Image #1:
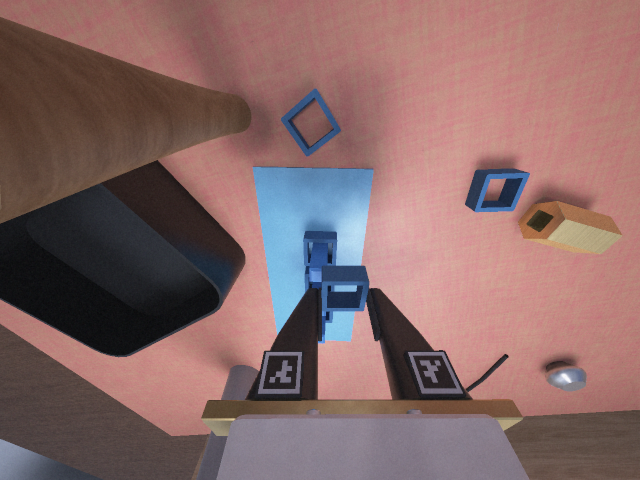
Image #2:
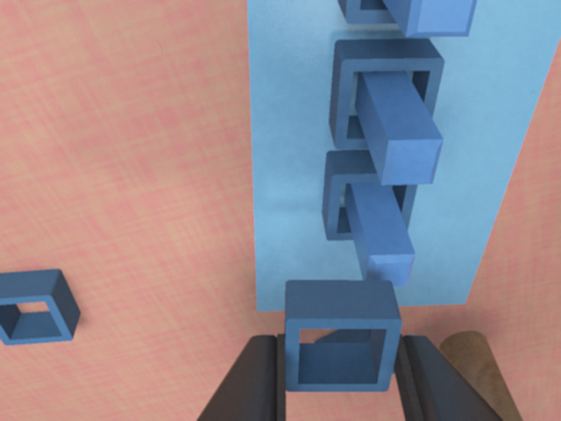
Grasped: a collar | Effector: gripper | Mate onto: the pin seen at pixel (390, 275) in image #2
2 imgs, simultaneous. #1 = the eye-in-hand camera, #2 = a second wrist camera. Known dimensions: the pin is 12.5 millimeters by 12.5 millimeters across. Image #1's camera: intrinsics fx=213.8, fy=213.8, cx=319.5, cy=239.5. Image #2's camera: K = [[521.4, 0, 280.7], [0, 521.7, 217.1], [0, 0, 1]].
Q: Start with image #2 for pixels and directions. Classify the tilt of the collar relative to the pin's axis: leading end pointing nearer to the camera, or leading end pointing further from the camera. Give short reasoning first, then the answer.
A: If it were straight, the collar would be seen about 52° from end-on
It's seen about 46° from end-on
Its back end leans 52 - 46 = 6° nearer to the camera, so its leading end points further from the camera
Final answer: further

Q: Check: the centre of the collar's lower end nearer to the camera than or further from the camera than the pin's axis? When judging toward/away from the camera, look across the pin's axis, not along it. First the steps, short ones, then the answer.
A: Image #2: leading end at [335, 317], pin at [390, 275]
Image #1: leading end at [342, 280], pin at [318, 276]
Let g be the gap along the axis, d the offset away from image #2's camera, and s the offset to the right in image #2
s ≈ -17.0 mm
In image #2 it looks 6.9 mm out along the axis: 0.75 g + 0.66 d + 0.05 s = 6.9
In image #1 it looks 1.3 mm out along the axis: 0.65 g - 0.72 d + 0.24 s = 1.3
Solving: g = 9.4 mm, d = 1.0 mm
Final answer: further

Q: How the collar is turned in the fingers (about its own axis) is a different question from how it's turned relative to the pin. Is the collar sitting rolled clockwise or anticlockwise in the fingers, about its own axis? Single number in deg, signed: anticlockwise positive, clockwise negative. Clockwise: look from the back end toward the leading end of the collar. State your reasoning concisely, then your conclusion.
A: Across its leading end, its midline runs from [284, 317] to [386, 317]
Square in the fingers, that would run from [284, 317] to [386, 317]
So it's rolled about 0°
Final answer: 0

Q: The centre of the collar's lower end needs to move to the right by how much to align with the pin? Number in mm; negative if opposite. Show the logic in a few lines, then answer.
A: Leading end at [335, 317], pin at [390, 275]
Gap along the axis ≈ 9.5 mm
Pushed straight on, it lands at [330, 290]
Its miss has a component of 61.7 px to the left
Scale that way ≈ 3.63 px/mm
Offset = 61.7 / 3.63 = 17.0 mm
Final answer: 17.0
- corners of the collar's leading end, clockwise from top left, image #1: [321, 265], [365, 265], [360, 294], [321, 294]
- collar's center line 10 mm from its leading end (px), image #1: [343, 292]
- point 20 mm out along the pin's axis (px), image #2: [408, 334]
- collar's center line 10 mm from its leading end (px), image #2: [338, 346]
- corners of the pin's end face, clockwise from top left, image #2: [375, 263], [410, 262], [404, 286], [371, 287]
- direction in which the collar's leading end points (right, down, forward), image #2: [0.00, -0.58, 0.82]
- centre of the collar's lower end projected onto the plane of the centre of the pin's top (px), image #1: [341, 271]
